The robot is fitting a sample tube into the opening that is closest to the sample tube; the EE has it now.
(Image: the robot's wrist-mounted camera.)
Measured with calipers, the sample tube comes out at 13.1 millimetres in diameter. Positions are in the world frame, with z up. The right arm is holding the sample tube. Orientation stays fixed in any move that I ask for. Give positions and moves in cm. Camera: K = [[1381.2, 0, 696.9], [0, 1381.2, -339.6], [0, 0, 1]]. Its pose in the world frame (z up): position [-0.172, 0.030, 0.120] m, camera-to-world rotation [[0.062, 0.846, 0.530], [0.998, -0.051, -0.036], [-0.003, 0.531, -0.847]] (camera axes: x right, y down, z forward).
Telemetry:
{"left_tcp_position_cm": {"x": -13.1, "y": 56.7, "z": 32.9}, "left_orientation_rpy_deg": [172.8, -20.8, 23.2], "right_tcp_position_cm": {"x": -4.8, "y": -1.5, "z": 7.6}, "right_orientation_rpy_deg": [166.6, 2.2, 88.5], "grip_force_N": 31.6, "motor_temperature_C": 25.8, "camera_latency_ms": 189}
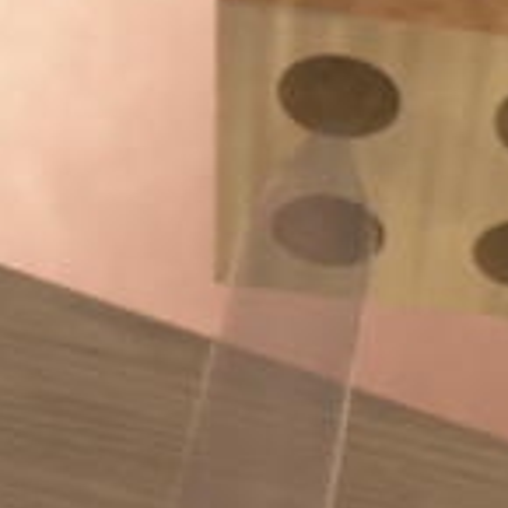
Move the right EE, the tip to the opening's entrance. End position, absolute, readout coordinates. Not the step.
{"x": -4.8, "y": -1.5, "z": 7.2}
